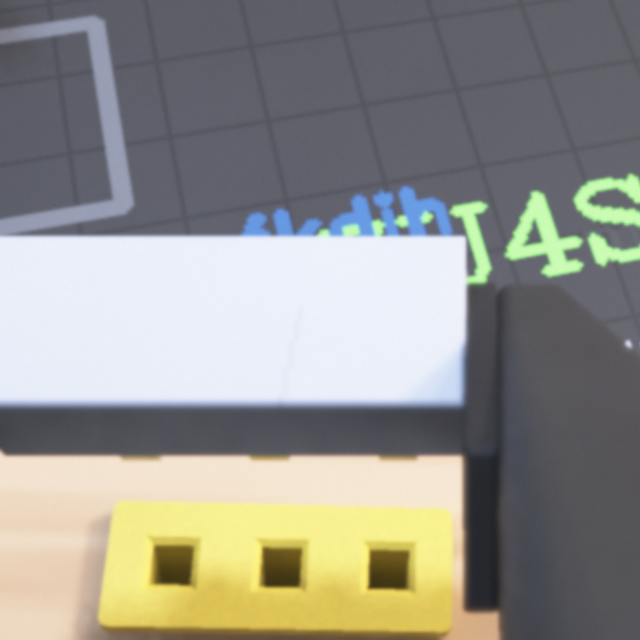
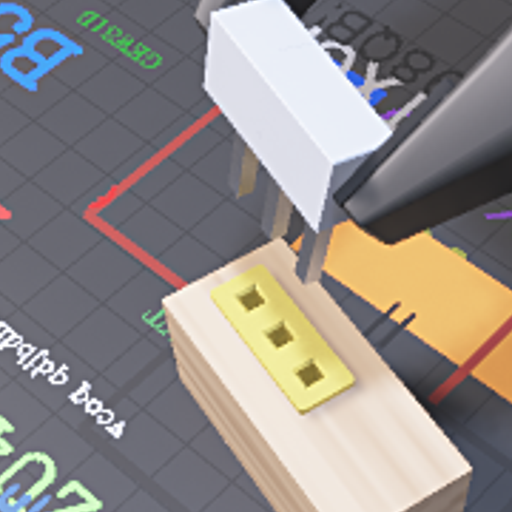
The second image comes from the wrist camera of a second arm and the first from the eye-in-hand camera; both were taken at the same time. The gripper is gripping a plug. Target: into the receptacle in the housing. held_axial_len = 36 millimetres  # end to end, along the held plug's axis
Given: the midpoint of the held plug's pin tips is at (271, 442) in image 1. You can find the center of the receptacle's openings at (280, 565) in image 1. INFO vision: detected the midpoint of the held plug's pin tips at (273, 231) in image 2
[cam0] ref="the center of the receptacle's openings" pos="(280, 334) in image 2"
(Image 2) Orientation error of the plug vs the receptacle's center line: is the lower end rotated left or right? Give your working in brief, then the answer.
Lower end at (273, 231)
30 mm back along its center line: (298, 104)
If it were straight, that would be at (263, 107)
The difference has a component of 35.0 px right
At about 5.98 px/mm, that's 35.0 / 5.98 = 5.9 mm
Its back end leans asin(5.9 / 30) = 11° that way, so its lower end points left
Answer: left

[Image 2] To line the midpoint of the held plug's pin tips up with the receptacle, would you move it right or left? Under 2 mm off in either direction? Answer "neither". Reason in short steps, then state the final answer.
Lower end at (273, 231), receptacle at (280, 334)
Gap along the axis ≈ 32.7 mm
Pushed straight in, it lands at (281, 333)
Its miss has a component of 1.3 px right
Scale that way ≈ 4.57 px/mm
Offset = 1.3 / 4.57 = 0.3 mm
Answer: neither

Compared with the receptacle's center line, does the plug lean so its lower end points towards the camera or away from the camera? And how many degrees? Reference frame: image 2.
1 deg towards

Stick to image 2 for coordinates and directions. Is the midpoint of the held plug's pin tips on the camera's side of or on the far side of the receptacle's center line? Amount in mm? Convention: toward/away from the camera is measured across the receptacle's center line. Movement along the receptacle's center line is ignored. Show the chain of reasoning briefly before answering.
Image 2: lower end at (273, 231), receptacle at (280, 334)
Image 1: lower end at (271, 442), receptacle at (280, 565)
Let g be the gap along the axis, d the offset away from image 2's camera, and s the offset to the right in image 2
s ≈ 0.3 mm
In image 2 it looks 19.5 mm out along the axis: 0.59 g + 0.81 d = 19.5
In image 1 it looks 11.2 mm out along the axis: 0.35 g - 0.56 d - 0.75 s = 11.2
Solving: g = 32.9 mm, d = 0.1 mm
Answer: 0.1 mm to the far side
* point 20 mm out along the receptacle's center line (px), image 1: (275, 492)
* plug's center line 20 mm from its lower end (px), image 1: (242, 380)
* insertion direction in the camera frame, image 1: [-0.08, 0.60, 0.80]
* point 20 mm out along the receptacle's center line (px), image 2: (275, 275)
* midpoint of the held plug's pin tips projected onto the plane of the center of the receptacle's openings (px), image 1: (280, 568)

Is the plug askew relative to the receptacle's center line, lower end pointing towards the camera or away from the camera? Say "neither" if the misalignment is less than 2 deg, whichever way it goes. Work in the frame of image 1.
away

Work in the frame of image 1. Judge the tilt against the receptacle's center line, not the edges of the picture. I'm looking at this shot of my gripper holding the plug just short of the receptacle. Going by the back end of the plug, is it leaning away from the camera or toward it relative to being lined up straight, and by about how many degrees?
Toward the camera, 10°
